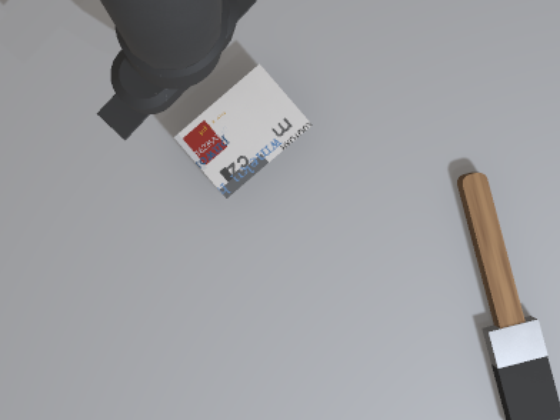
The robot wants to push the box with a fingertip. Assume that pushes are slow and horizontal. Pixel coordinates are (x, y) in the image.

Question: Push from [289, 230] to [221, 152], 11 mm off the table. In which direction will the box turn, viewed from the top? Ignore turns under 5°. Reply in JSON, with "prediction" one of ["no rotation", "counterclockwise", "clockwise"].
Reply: {"prediction": "clockwise"}
